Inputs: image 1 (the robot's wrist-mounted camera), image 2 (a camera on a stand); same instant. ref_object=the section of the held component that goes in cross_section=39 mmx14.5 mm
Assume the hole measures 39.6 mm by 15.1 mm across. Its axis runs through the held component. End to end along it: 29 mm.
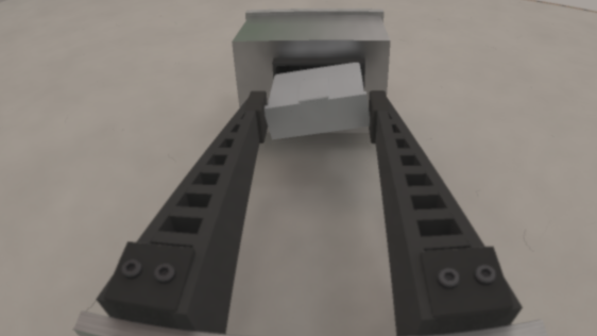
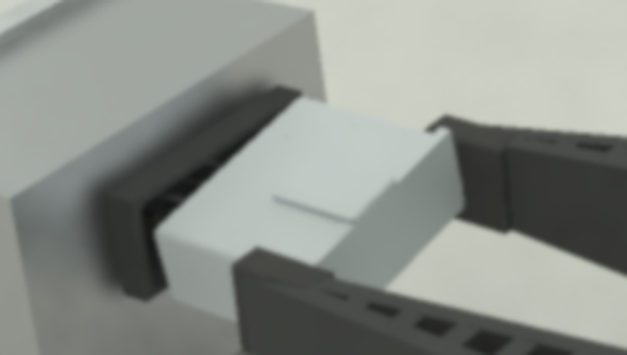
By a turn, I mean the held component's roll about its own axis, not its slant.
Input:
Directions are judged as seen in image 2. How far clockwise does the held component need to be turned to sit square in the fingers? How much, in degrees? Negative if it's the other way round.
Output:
+9
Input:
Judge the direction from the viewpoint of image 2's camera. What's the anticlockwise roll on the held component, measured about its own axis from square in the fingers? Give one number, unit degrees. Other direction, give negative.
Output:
+9
